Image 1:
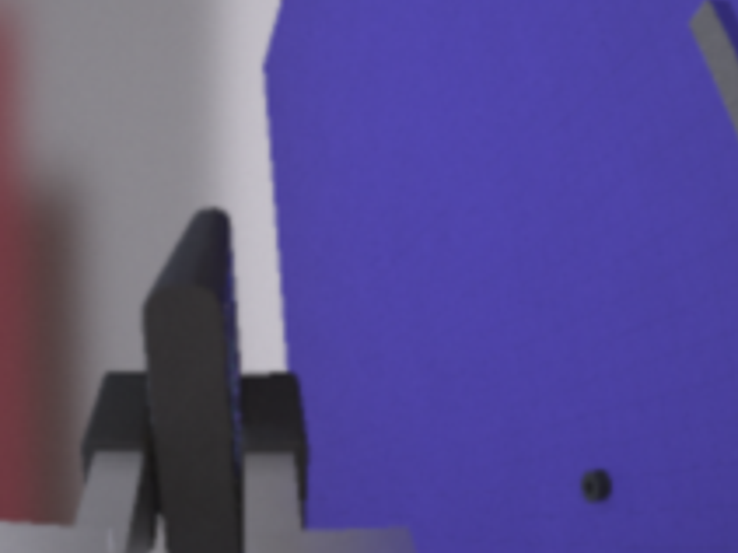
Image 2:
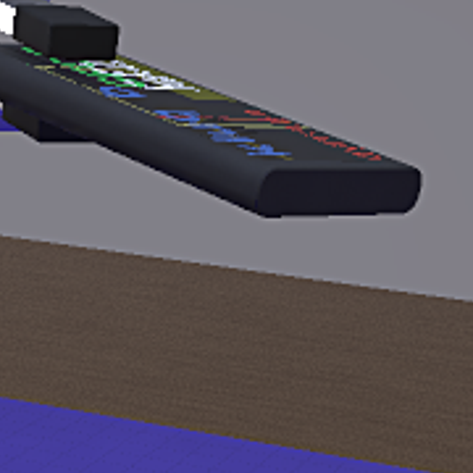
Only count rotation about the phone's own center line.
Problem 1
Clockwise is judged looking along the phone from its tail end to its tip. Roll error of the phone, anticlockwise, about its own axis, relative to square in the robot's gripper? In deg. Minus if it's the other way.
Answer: 4
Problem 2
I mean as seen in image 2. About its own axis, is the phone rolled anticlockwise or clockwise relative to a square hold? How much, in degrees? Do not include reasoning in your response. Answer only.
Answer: 4° clockwise
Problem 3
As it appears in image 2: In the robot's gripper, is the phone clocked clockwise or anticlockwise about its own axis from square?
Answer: clockwise
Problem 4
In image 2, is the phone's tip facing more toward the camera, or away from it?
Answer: toward
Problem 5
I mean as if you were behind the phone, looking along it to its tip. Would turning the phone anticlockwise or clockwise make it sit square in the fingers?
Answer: clockwise
